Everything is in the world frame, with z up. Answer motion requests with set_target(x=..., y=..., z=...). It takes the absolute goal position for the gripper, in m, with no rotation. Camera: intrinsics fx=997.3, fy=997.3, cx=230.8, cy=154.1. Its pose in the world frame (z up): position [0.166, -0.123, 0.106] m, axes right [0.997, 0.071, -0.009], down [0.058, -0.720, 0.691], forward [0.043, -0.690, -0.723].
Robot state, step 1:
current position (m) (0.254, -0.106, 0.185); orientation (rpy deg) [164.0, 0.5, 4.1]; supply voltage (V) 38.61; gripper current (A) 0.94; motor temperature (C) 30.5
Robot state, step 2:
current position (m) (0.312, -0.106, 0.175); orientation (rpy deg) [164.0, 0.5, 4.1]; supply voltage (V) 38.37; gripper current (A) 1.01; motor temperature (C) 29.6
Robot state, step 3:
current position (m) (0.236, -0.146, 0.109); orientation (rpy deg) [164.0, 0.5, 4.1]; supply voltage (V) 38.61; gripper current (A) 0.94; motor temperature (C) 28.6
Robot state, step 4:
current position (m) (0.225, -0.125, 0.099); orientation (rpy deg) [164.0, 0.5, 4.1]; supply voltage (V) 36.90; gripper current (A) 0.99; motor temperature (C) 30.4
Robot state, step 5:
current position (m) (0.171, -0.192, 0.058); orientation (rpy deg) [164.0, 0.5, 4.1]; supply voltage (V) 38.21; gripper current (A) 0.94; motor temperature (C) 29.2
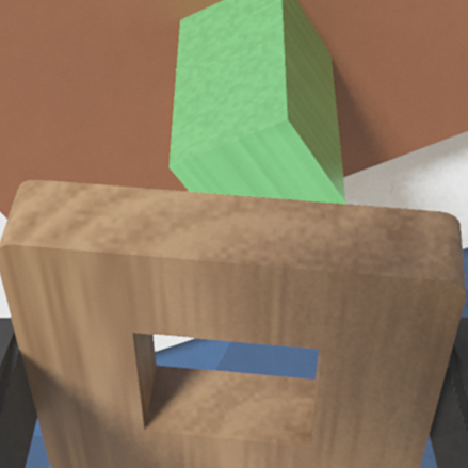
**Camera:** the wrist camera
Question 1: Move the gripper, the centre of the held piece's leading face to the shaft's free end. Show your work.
Now at (0.171, -0.192, 0.058)
Move by (0.003, -0.005, -0.022)
x: 0.171 + 0.003 = 0.174
y: -0.192 - 0.005 = -0.197
z: 0.058 - 0.022 = 0.036
Answer: set_target(x=0.174, y=-0.197, z=0.036)
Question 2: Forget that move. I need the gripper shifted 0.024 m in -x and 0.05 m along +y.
set_target(x=0.147, y=-0.142, z=0.058)
